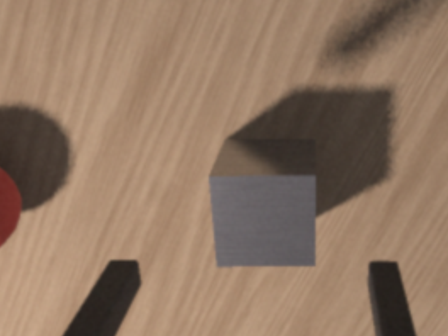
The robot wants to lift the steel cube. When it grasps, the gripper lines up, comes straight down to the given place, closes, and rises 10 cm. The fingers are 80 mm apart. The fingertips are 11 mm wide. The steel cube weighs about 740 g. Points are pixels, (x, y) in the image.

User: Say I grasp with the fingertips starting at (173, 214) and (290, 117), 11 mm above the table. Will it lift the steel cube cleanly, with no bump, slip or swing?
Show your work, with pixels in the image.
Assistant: Way in: clear.
The fingers overlap it by 35 mm from their tips.
They meet a corner or a slope.
That's too steep for friction to hold.
Answer: No.
